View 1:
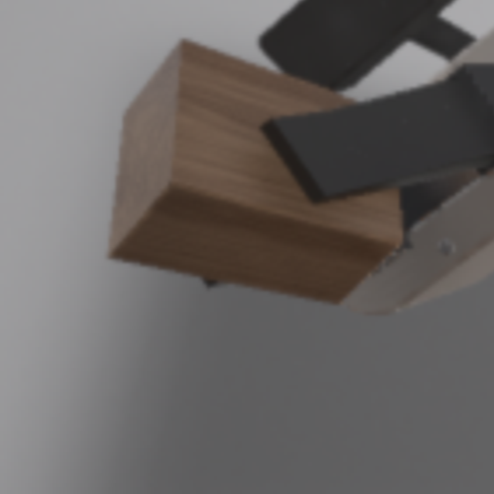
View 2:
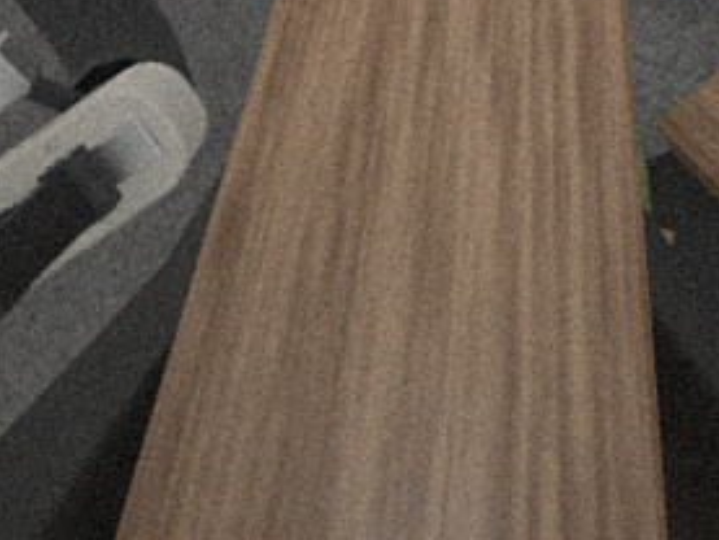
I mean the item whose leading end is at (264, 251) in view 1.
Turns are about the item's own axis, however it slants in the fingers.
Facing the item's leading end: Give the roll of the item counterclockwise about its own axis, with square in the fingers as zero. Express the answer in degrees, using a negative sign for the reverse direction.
8

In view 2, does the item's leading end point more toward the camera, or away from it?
Away

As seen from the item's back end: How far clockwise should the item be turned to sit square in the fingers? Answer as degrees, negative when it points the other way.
-8

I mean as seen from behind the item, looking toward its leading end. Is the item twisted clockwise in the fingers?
Yes
